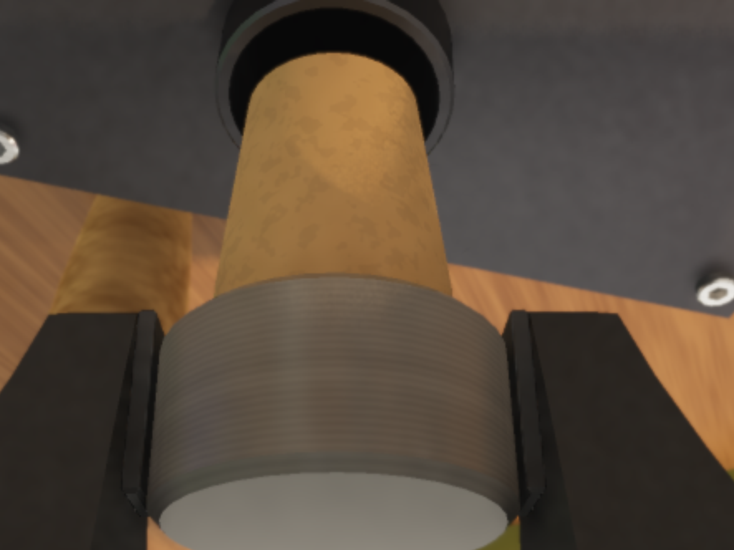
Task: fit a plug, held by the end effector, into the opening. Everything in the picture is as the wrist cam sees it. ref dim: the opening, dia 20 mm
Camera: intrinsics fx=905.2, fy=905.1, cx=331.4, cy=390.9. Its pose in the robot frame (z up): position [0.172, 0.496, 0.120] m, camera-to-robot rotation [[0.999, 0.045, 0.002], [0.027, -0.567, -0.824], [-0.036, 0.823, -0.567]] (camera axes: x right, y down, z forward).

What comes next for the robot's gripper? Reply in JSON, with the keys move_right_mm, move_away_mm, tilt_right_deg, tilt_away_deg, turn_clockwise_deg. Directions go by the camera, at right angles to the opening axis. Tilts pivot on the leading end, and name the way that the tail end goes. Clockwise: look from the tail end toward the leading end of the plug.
{"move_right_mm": 0.0, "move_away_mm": 0.8, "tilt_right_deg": -3, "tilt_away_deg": -10, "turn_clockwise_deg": 0}

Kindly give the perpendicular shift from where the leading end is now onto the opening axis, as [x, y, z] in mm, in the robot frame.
[0.0, -0.8, 0.0]

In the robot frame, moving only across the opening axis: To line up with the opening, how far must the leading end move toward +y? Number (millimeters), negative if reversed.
-0.8

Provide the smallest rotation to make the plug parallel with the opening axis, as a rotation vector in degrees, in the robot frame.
[-10, -2, 0]

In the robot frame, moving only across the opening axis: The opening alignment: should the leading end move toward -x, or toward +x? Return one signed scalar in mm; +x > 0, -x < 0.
0.0

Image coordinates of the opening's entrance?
(333, 103)

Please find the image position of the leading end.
(332, 116)

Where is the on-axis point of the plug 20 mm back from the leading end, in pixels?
(333, 304)

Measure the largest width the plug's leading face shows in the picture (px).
168

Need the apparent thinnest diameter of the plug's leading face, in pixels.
116

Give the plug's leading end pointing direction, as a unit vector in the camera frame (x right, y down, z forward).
[0.00, -0.91, 0.42]

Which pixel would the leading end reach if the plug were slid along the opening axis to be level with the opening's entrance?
(334, 96)
